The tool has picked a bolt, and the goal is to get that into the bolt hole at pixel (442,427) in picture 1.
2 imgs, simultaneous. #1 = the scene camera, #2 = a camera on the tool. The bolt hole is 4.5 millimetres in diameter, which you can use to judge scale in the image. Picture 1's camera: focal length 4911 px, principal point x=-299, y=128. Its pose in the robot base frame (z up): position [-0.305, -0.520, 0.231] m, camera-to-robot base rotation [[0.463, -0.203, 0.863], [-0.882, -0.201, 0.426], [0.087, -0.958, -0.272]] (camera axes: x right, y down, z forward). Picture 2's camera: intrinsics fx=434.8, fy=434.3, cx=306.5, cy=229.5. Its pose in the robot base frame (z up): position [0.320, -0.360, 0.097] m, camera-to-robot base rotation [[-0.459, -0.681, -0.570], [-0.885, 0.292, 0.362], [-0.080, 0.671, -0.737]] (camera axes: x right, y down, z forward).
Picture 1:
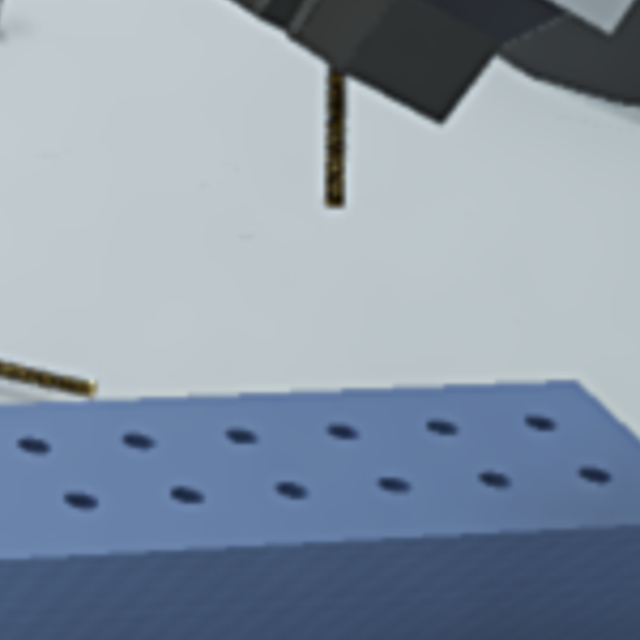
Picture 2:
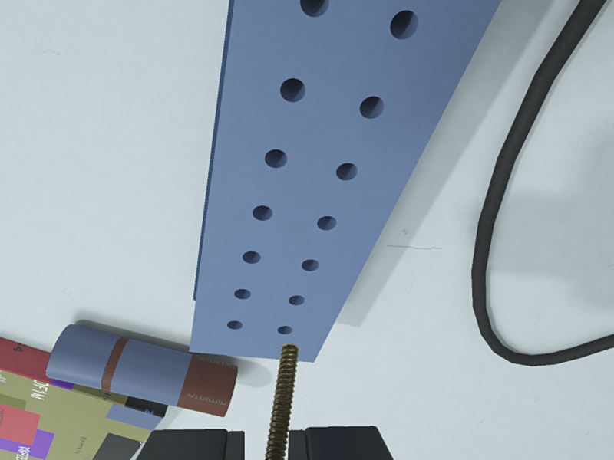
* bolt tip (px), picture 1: x=334, y=206
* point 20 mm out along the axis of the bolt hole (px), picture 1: x=471, y=291
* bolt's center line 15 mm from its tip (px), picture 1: x=336, y=93
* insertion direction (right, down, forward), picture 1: [-0.13, 0.91, 0.39]
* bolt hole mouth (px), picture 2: x=292, y=90
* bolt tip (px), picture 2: x=290, y=347
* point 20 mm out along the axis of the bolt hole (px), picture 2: x=296, y=155
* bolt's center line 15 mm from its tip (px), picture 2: x=276, y=447
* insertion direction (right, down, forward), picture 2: [-0.05, -0.70, 0.72]
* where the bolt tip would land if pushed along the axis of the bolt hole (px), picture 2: x=287, y=203
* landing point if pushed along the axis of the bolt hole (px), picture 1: x=285, y=452
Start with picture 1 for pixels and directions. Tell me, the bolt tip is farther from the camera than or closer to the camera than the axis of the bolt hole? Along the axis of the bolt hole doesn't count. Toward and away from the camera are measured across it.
closer
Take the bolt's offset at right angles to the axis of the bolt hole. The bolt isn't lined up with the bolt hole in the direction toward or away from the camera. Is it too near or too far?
Too near
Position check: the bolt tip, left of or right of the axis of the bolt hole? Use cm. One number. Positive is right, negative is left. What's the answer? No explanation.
-1.9
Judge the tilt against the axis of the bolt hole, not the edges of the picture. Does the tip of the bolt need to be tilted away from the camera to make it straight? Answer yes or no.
yes
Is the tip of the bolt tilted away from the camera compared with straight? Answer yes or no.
no
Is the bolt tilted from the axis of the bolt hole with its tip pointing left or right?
right
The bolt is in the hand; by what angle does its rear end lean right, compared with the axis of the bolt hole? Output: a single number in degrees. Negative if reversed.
-9
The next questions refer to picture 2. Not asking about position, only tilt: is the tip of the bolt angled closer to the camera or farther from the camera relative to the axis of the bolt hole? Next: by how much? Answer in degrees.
closer, 5°
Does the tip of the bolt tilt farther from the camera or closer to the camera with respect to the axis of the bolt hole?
closer
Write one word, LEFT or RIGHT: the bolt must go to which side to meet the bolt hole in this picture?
RIGHT
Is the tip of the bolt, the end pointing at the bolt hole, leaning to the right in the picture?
Yes
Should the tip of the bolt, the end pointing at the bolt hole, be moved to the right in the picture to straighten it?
No
